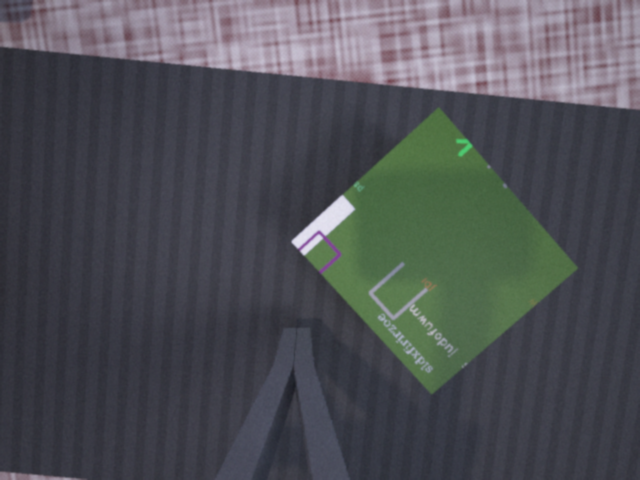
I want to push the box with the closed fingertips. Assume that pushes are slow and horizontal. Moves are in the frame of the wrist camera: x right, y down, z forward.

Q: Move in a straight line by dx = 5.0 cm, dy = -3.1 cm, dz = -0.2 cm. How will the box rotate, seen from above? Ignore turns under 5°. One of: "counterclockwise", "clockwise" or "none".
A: counterclockwise

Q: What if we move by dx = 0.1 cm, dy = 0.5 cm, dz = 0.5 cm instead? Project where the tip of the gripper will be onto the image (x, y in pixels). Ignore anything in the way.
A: [300, 346]
